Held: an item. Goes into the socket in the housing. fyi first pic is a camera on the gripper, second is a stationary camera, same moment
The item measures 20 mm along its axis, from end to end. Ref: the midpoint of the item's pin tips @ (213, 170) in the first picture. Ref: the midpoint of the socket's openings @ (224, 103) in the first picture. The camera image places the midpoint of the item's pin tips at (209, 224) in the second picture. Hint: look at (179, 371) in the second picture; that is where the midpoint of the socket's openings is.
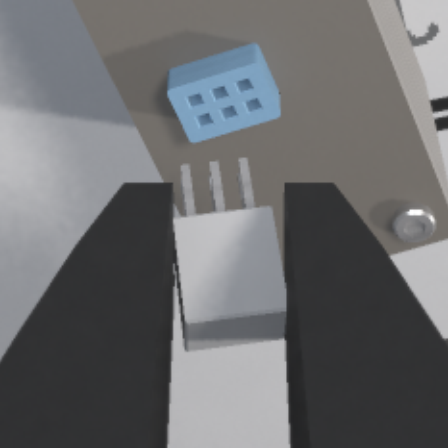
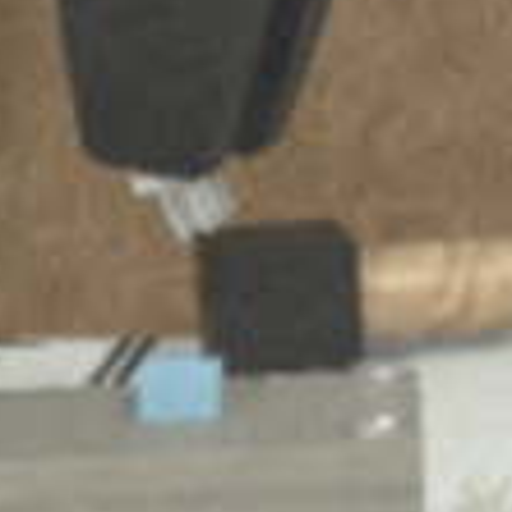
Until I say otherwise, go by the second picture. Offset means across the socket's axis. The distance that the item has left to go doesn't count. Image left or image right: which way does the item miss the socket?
Image right

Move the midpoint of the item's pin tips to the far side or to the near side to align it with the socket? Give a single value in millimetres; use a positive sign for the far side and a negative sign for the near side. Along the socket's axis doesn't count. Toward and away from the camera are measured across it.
0.6

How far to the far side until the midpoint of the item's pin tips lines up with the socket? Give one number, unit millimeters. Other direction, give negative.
0.6

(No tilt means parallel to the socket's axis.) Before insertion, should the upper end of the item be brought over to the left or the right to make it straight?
right

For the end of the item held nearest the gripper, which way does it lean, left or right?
left

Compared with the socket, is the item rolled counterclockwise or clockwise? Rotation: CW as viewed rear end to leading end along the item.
Clockwise

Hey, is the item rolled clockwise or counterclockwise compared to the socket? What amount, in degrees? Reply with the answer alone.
Clockwise, 20.3 deg

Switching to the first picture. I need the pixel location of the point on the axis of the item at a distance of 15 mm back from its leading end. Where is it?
(230, 291)

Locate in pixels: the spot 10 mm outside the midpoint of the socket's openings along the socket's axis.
(224, 154)

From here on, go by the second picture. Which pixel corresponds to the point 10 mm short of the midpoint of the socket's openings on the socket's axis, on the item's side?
(174, 292)

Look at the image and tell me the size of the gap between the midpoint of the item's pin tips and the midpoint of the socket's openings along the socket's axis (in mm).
18.2 mm

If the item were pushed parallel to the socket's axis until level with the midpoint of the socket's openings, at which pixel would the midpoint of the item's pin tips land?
(218, 370)

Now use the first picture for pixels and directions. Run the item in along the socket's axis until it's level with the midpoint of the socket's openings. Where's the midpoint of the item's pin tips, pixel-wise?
(213, 76)

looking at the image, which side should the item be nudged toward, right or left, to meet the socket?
right

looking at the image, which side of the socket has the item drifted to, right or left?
left

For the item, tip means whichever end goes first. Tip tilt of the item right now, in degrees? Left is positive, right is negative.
+7.3°

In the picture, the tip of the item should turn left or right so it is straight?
right

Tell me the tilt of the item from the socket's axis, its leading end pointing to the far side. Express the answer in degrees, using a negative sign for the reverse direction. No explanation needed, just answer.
-20.1

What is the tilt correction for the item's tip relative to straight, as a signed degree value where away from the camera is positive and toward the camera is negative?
+20.1°
